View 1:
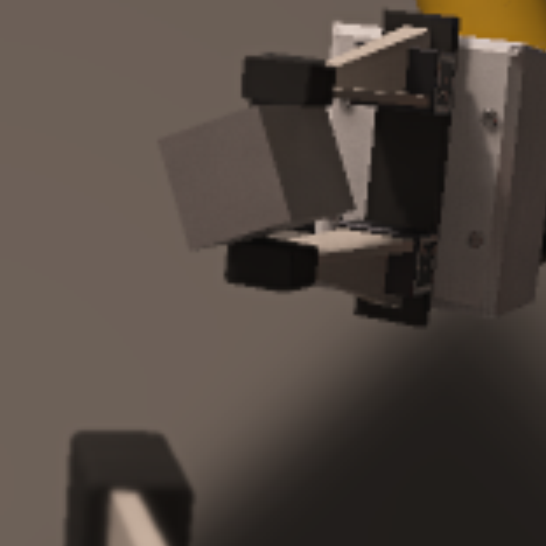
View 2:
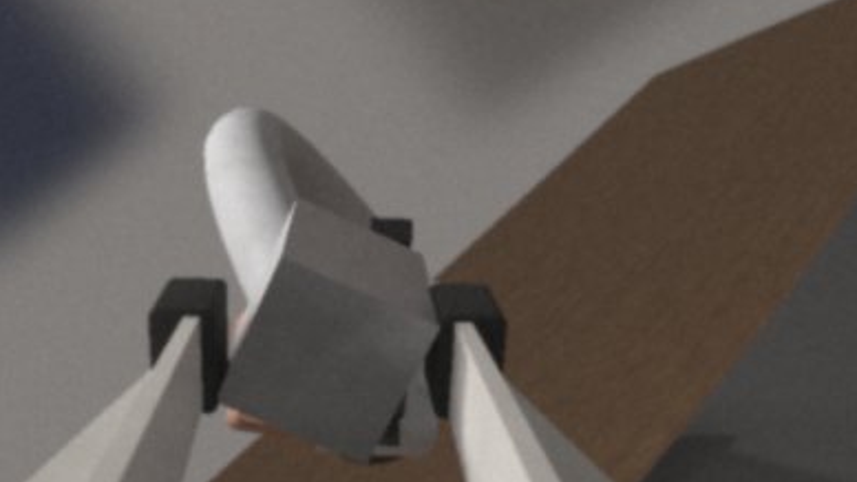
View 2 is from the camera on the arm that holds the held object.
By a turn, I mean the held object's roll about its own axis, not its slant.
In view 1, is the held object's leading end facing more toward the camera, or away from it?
toward
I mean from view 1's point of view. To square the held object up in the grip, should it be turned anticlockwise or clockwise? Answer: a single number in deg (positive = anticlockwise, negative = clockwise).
-23
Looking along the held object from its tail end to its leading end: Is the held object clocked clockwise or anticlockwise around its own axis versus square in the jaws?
clockwise
